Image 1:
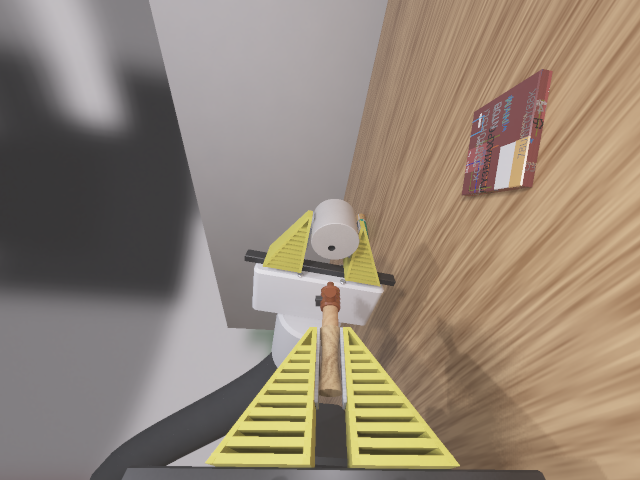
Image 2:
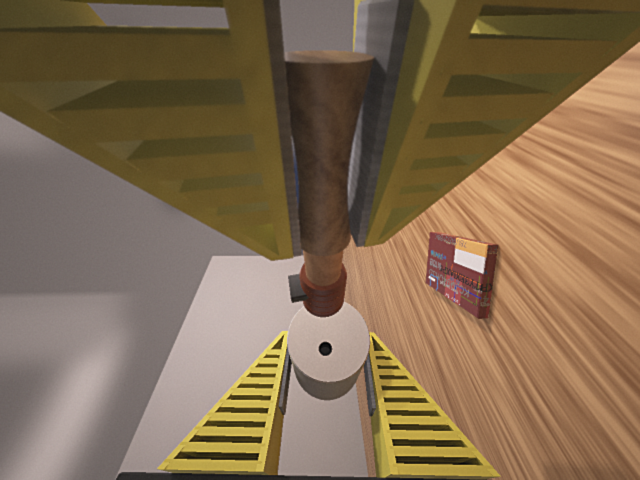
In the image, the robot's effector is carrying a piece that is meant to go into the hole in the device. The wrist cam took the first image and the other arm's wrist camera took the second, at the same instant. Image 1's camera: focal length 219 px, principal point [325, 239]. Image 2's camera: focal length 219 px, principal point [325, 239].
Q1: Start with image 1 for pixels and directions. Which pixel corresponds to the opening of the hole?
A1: [331, 248]
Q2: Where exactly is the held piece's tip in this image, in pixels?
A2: [330, 283]
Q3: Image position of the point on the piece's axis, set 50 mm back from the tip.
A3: [329, 388]
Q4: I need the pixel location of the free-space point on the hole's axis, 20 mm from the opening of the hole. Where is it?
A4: [332, 270]
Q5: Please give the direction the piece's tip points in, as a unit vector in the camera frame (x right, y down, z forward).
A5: [0.02, -0.65, 0.76]
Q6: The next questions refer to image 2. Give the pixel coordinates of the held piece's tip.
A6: [323, 307]
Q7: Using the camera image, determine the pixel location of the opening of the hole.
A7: [325, 348]
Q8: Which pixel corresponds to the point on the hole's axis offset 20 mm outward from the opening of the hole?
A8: [326, 324]
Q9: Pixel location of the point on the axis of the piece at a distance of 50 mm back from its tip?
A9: [323, 73]
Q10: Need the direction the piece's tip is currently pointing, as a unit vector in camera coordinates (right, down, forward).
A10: [-0.01, 0.70, 0.71]
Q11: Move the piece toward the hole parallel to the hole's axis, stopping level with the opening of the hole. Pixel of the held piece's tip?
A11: [322, 347]
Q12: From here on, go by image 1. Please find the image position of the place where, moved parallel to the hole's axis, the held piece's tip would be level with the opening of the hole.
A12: [330, 247]
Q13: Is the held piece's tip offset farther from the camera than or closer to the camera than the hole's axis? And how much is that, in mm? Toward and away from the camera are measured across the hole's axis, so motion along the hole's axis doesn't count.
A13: closer, 0.5 mm
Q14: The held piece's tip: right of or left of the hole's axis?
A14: left
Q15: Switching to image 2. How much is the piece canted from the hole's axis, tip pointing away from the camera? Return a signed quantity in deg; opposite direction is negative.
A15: 0.7
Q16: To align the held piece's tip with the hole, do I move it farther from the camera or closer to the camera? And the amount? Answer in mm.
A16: closer, 0.2 mm
